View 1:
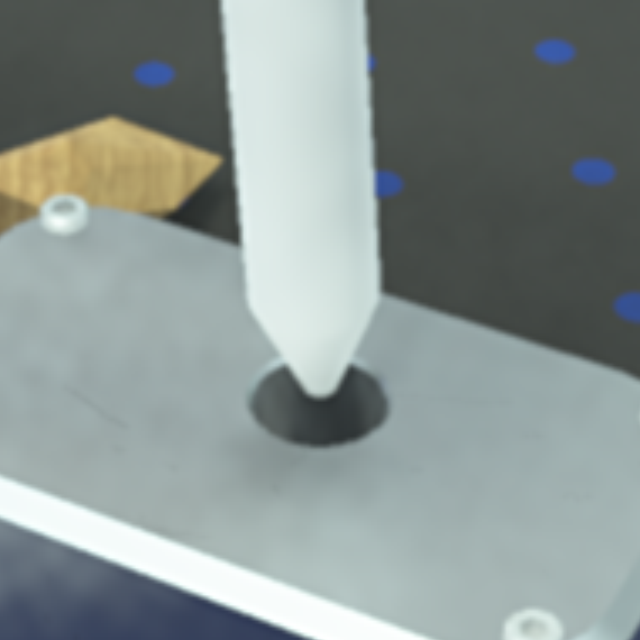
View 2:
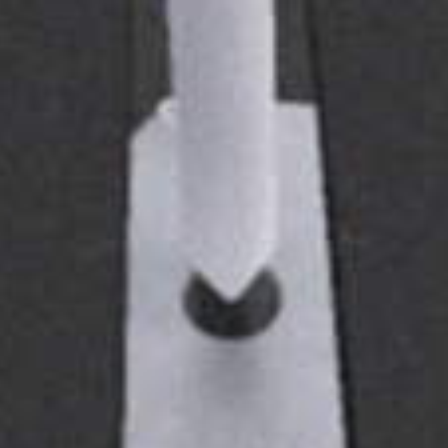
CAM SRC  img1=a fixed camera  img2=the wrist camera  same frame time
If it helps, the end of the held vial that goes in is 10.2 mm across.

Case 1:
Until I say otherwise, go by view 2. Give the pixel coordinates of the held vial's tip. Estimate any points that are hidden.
(230, 289)
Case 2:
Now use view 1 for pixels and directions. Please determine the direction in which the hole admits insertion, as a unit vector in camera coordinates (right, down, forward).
[0.02, 0.81, 0.58]
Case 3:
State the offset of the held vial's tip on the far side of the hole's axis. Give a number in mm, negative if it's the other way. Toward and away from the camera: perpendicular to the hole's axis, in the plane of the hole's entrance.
0.2
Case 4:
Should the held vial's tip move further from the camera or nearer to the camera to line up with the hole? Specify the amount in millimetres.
Nearer, 0.2 mm
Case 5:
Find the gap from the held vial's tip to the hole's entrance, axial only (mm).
1.1 mm
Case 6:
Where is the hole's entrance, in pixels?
(319, 397)
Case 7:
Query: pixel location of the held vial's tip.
(320, 385)
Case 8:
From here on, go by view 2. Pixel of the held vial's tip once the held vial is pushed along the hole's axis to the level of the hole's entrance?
(230, 296)
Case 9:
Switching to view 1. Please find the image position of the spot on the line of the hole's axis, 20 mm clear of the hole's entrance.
(322, 198)
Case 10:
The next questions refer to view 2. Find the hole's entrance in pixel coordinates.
(232, 295)
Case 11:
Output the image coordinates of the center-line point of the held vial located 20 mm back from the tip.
(226, 173)
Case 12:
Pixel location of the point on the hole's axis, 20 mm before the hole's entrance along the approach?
(228, 169)
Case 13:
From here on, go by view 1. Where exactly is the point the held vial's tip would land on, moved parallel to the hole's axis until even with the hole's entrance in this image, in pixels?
(320, 396)
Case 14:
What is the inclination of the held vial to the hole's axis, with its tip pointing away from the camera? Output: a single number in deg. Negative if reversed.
-1
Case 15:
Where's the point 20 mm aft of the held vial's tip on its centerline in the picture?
(305, 181)
